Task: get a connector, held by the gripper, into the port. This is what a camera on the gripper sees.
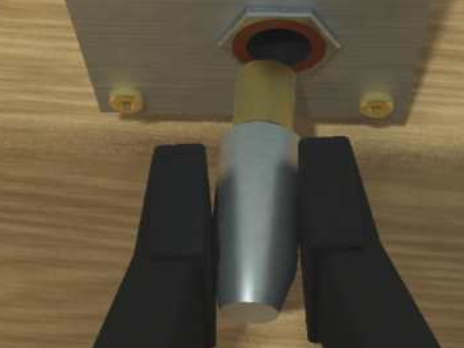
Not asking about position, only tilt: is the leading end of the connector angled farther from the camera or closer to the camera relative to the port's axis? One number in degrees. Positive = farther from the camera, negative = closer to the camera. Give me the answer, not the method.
2
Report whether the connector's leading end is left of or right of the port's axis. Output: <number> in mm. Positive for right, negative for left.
-1.8
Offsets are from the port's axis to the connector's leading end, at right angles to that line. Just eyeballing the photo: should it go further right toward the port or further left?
It should go further right.
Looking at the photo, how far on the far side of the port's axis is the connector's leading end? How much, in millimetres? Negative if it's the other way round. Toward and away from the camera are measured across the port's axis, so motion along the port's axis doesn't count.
4.5
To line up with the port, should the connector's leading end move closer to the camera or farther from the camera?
Closer
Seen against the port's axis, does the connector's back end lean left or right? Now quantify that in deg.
2° left
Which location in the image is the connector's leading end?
(266, 70)
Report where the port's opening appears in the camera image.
(279, 47)
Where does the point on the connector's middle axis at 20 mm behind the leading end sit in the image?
(259, 178)
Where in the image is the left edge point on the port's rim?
(246, 46)
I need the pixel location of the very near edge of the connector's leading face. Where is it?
(267, 58)
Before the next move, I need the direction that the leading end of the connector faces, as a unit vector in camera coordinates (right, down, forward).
[0.06, -0.89, 0.45]
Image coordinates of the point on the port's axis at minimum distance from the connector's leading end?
(278, 54)
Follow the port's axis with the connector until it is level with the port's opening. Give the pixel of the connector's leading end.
(267, 63)
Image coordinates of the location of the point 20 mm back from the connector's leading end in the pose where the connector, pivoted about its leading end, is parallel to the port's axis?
(263, 180)
